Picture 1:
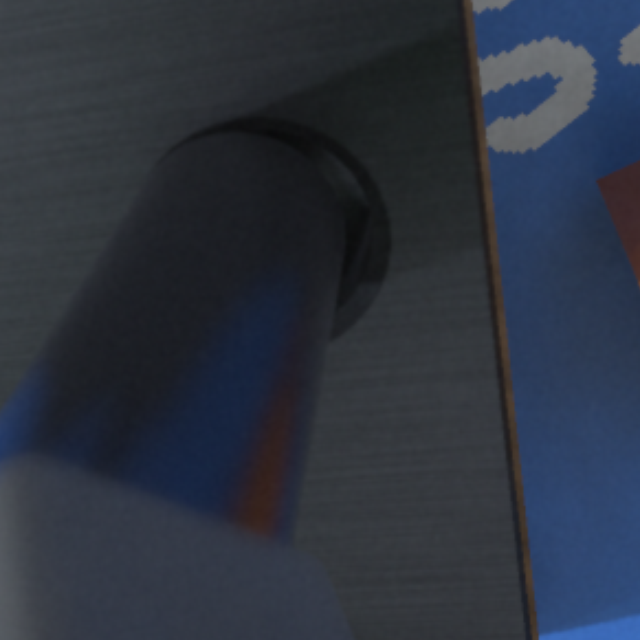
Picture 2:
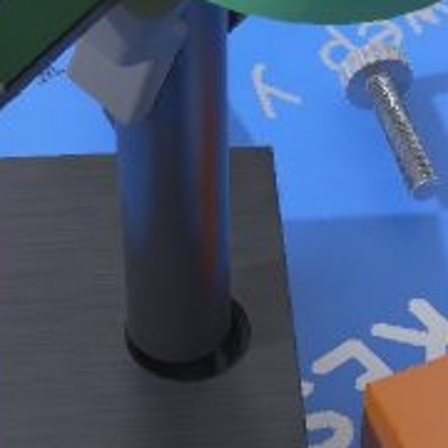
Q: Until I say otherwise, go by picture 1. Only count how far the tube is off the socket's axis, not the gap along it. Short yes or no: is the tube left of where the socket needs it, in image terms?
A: Yes
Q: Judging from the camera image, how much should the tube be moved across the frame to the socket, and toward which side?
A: 2 mm toward the right
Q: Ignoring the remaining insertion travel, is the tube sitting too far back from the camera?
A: No.
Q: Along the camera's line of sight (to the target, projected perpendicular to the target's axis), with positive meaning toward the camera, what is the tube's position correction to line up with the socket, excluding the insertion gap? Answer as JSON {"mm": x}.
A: {"mm": -1}
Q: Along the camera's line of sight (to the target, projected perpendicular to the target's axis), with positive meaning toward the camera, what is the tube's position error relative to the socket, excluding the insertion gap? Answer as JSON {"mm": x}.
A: {"mm": 1}
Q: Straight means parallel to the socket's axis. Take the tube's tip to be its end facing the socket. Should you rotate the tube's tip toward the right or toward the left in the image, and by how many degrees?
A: Toward the left, 2°
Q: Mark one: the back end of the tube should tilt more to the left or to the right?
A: right
